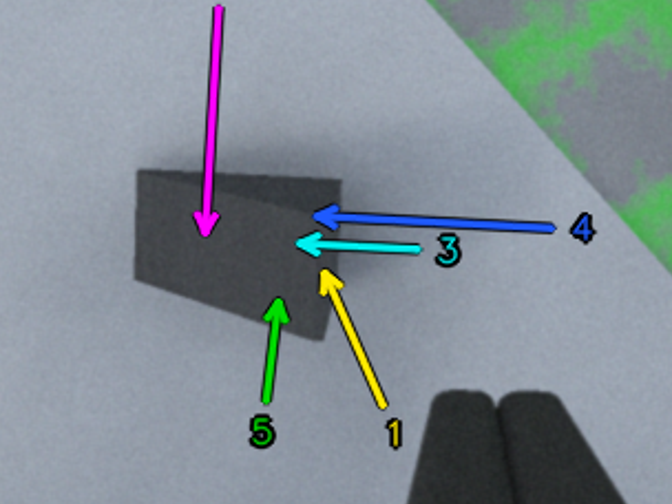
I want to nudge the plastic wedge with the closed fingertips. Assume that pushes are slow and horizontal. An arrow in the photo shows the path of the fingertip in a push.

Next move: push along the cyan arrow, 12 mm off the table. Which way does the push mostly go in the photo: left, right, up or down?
left

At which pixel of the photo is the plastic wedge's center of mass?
[259, 243]

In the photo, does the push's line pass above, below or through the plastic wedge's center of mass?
Through it

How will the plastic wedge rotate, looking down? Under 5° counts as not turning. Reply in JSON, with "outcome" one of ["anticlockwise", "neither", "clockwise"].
{"outcome": "neither"}
